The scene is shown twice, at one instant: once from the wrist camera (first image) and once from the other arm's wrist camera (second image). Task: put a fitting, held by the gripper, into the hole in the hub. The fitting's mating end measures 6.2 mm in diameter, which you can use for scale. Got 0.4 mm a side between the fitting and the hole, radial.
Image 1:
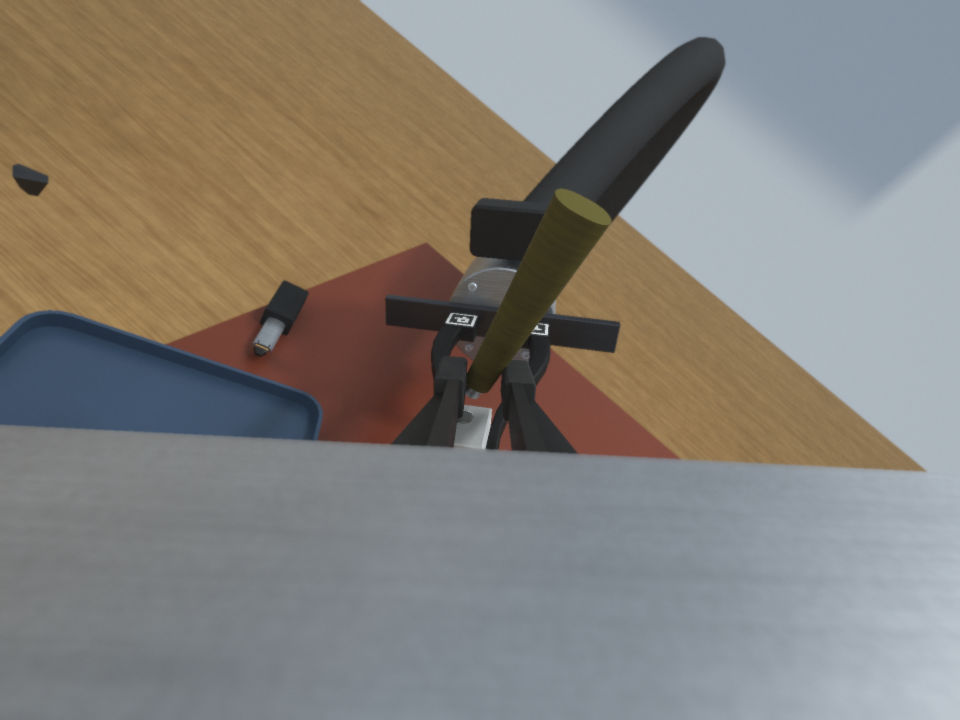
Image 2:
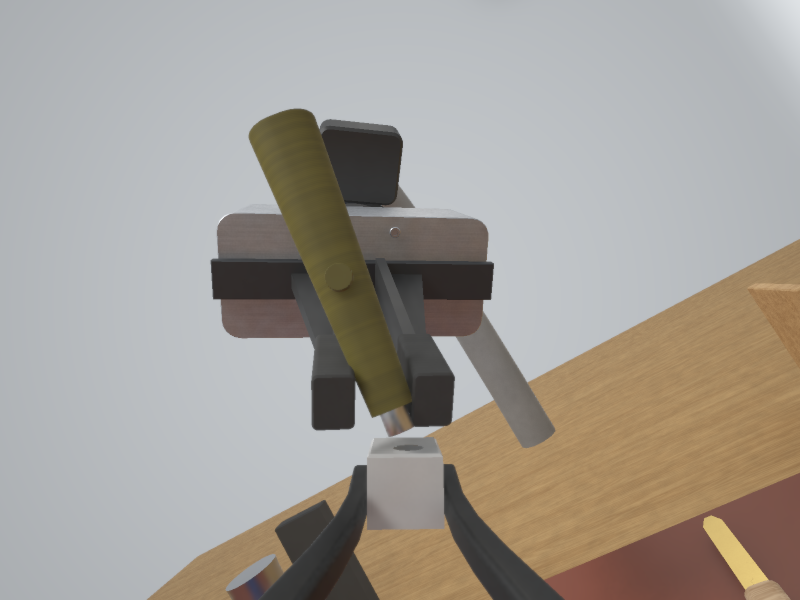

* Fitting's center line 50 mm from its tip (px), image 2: (322, 230)
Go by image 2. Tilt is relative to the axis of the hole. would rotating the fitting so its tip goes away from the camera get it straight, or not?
yes
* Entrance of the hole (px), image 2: (408, 447)
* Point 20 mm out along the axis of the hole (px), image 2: (407, 362)
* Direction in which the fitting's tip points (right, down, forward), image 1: [-0.40, 0.68, 0.62]
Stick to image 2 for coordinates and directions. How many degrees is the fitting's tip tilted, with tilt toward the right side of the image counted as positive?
21°
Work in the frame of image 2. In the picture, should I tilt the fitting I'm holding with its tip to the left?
Yes
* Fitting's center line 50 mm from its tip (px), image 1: (535, 287)
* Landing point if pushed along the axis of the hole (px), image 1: (471, 403)
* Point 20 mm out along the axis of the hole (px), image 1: (465, 371)
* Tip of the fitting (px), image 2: (401, 431)
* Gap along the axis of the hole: 5 mm
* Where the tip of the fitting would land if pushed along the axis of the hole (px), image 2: (401, 455)
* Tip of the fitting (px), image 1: (472, 392)
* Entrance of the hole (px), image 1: (463, 417)
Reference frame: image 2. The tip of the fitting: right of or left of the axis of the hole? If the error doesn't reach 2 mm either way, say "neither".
neither
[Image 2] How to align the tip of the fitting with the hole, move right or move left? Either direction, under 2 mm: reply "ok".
ok
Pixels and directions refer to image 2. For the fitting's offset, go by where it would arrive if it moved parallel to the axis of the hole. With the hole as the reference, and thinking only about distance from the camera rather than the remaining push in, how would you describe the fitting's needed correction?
Further from the camera
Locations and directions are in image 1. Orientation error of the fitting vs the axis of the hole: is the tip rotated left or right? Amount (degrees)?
Left, 20°
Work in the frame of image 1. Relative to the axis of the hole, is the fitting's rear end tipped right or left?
Right
